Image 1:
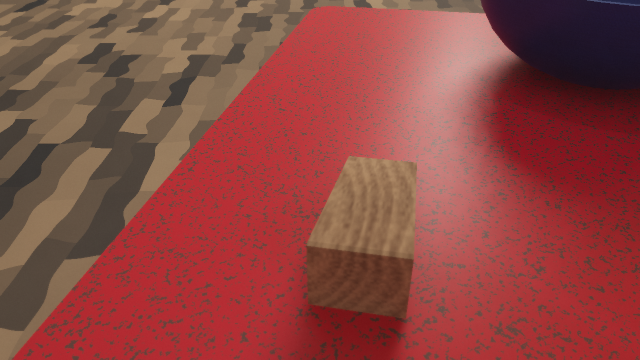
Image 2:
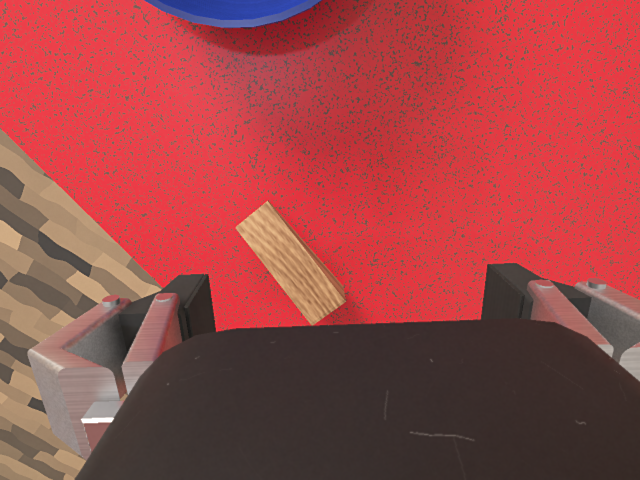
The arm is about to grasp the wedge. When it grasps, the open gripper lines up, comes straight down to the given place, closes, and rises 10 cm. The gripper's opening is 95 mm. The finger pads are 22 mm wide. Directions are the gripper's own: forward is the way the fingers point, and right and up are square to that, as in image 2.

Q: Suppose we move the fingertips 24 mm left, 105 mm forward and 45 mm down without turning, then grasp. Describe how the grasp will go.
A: The fingers miss it, and close on air.
